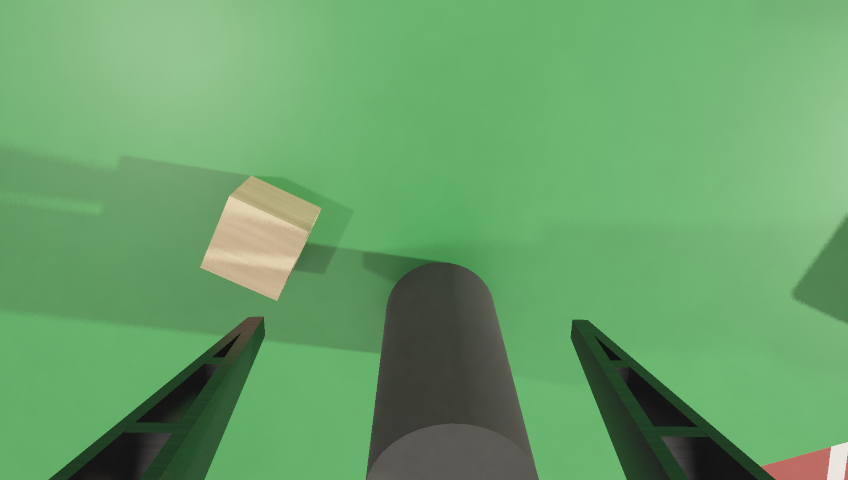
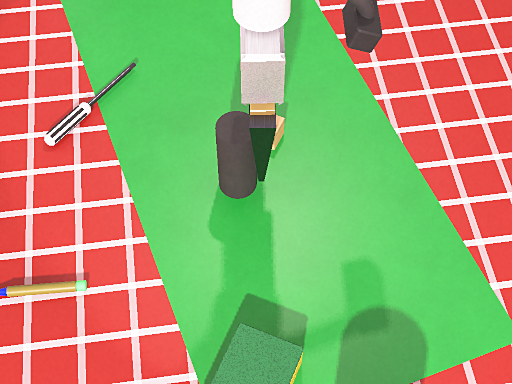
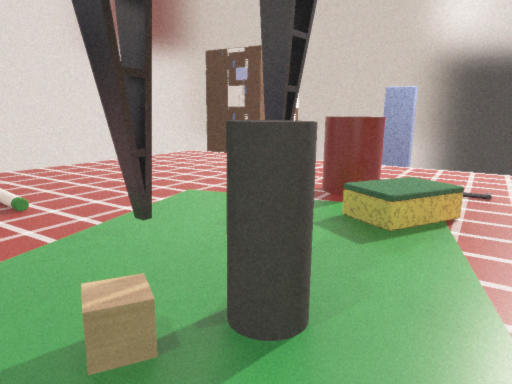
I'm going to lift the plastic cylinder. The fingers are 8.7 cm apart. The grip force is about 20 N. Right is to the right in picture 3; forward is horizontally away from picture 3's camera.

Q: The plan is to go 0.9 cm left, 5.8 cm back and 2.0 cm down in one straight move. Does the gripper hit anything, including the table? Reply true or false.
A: true
